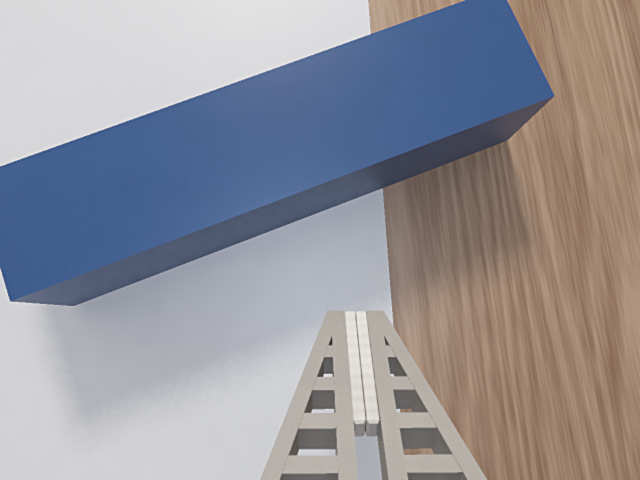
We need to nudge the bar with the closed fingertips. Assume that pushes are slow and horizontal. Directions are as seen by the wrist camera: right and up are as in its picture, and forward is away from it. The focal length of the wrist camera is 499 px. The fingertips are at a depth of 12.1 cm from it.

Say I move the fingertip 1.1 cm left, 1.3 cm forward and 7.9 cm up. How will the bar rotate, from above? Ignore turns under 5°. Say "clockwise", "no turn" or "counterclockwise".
counterclockwise
